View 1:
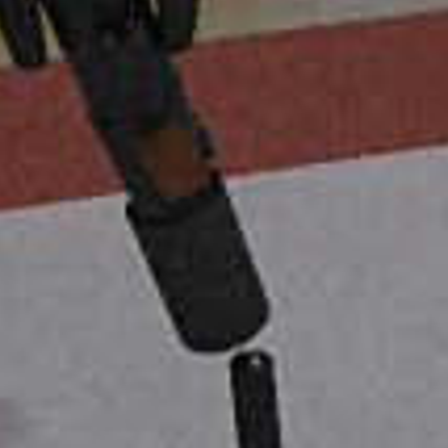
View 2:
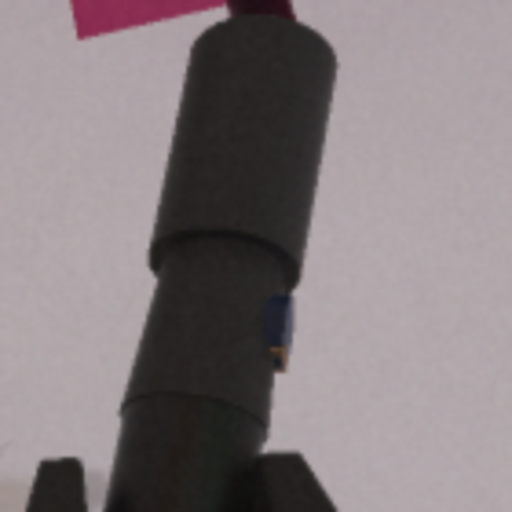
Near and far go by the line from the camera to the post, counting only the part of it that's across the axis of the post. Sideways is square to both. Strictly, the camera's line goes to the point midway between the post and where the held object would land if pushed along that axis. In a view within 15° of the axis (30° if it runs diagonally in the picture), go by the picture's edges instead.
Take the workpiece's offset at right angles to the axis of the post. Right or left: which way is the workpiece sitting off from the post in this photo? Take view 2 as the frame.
left
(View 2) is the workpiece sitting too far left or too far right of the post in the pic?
too far left
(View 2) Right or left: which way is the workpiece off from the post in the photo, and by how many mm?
Left, 0.9 mm
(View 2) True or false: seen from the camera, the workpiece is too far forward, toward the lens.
True
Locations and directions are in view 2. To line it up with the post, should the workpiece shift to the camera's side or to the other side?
the other side
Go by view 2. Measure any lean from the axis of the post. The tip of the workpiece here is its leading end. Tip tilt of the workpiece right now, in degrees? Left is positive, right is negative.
-21°
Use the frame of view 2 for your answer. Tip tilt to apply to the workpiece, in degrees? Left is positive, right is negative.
+21°
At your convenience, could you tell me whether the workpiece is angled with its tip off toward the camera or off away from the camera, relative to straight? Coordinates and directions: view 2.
Toward
